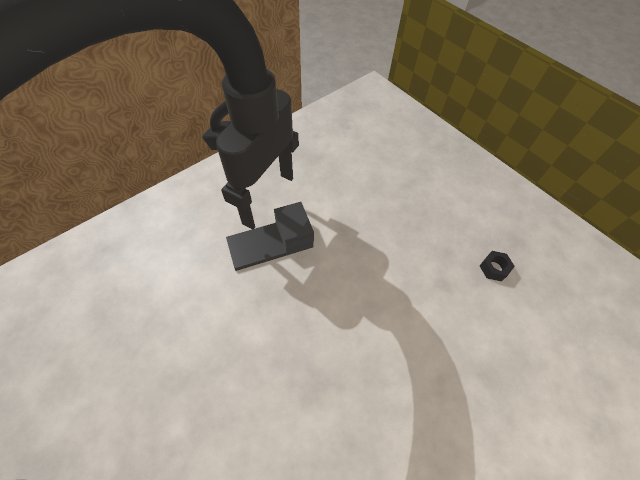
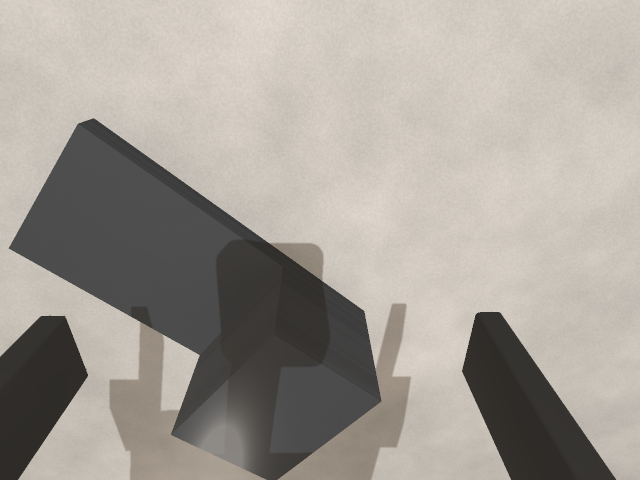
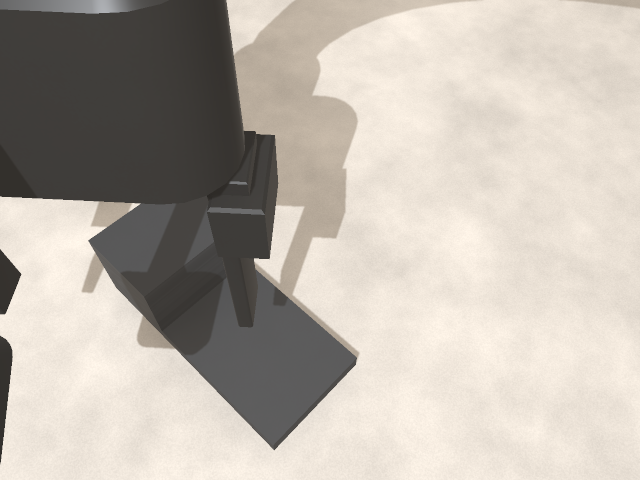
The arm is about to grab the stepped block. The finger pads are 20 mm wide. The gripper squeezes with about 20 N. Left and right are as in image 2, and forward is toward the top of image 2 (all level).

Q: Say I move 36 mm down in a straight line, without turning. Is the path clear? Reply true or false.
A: true
